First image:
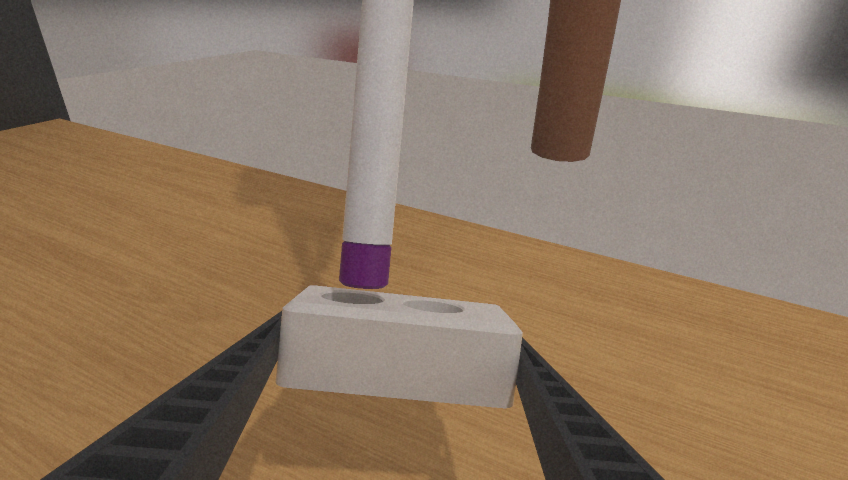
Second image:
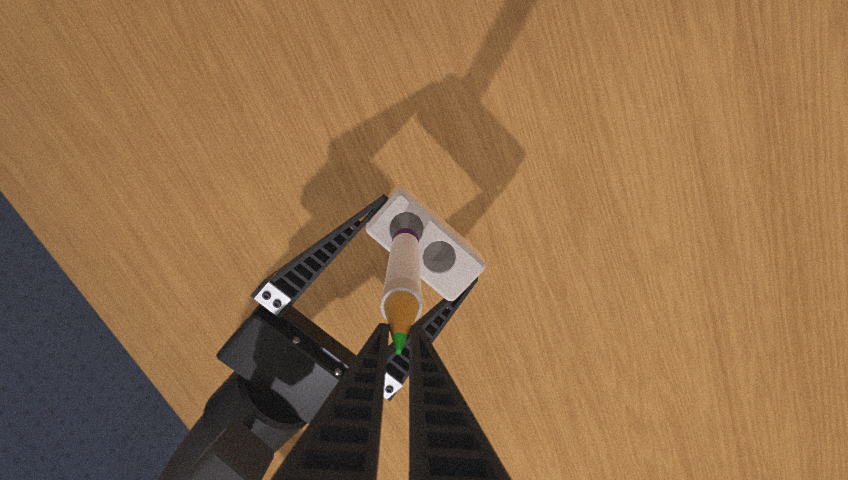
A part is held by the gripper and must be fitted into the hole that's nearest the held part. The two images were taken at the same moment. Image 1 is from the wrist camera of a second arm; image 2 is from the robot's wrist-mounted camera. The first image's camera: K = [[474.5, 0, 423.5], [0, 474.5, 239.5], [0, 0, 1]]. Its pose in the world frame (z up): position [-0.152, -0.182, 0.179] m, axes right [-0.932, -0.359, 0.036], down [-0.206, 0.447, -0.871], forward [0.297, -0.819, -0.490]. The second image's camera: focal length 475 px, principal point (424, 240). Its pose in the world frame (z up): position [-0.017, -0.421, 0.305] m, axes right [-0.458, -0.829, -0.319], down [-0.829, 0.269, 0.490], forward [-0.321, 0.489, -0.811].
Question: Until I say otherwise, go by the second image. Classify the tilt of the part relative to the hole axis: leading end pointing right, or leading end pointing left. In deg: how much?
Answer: Right, 1°

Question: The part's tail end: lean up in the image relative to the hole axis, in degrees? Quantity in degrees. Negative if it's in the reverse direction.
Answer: 1

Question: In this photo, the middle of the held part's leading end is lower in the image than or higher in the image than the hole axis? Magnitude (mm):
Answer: Lower, 5.5 mm

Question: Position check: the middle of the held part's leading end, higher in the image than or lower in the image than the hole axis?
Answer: Lower
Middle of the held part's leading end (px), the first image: (363, 285)
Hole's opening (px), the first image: (352, 296)
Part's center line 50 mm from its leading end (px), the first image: (378, 114)
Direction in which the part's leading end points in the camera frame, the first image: [-0.09, 0.99, 0.06]
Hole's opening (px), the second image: (406, 228)
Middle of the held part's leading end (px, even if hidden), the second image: (405, 240)
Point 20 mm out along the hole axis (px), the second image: (406, 237)
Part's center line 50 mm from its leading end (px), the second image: (403, 267)
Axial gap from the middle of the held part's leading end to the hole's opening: 4.7 mm
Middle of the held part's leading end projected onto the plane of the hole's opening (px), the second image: (405, 238)
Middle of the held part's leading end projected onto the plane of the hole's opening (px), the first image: (361, 300)
